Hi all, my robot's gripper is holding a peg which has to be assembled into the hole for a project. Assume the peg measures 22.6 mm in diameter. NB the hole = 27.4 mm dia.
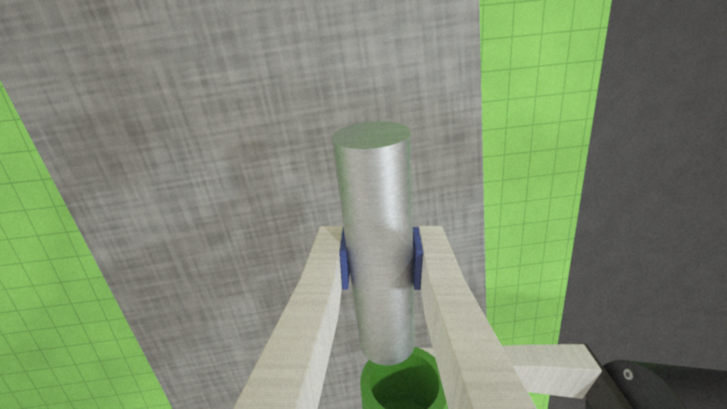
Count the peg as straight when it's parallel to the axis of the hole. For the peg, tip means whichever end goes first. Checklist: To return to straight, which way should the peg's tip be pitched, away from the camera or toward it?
The tip should be pitched 3° toward the camera.

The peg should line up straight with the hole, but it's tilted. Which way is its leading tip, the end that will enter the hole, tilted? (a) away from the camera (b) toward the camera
a

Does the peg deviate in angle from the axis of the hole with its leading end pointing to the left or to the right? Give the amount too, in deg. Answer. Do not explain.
right, 2°

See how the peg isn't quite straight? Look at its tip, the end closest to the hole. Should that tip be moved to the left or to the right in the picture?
Left

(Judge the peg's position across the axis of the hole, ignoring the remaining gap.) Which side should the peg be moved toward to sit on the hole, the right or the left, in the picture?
right

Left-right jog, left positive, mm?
-6.5 mm

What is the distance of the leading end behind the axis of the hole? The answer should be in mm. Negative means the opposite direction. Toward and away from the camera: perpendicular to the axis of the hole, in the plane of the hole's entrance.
9.6

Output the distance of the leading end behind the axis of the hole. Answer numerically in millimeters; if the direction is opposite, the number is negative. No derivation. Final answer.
9.6
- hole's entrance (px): (404, 381)
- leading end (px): (387, 340)
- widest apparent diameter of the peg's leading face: 55 px
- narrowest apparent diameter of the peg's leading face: 47 px
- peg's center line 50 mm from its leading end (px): (379, 242)
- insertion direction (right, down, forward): [0.05, 0.89, 0.45]
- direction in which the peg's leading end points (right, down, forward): [0.09, 0.87, 0.49]
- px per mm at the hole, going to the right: 2.5
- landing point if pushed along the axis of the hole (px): (387, 360)
